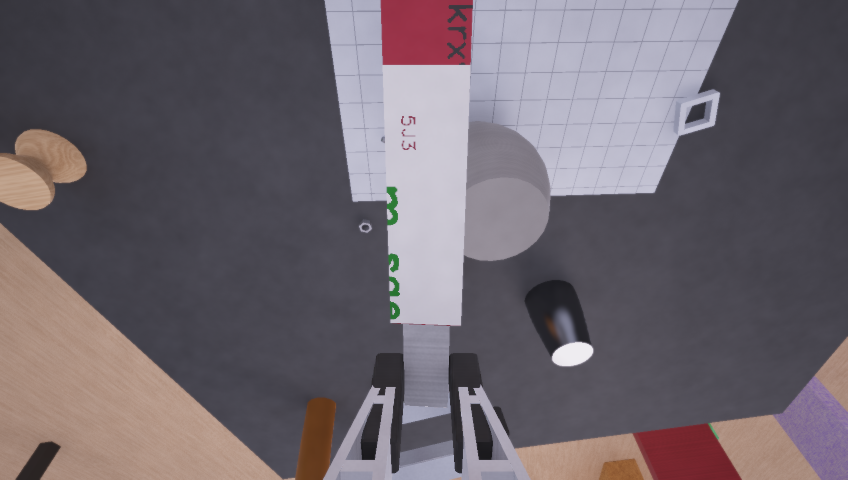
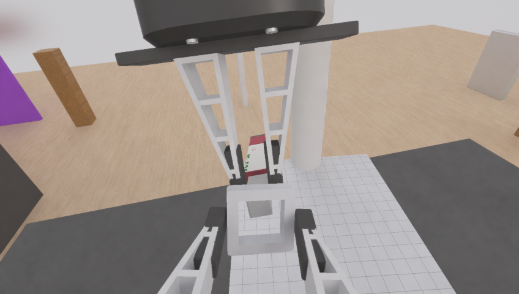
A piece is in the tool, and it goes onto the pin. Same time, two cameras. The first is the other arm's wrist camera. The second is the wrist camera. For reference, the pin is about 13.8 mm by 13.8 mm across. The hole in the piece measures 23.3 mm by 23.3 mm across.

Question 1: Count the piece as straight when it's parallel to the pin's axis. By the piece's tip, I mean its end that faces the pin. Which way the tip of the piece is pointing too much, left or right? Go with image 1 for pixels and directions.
It points too much to the left.

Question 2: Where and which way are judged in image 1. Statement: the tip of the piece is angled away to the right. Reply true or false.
false

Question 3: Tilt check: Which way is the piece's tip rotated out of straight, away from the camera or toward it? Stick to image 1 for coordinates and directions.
The tip is rotated 5° away from the camera.

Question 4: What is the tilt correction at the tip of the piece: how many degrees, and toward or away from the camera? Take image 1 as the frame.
5° toward the camera

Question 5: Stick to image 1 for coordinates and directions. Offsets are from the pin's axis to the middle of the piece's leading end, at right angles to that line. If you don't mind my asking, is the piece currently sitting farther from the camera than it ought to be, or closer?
closer

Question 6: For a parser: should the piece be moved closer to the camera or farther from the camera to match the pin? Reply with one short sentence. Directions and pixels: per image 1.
It should be moved farther from the camera.
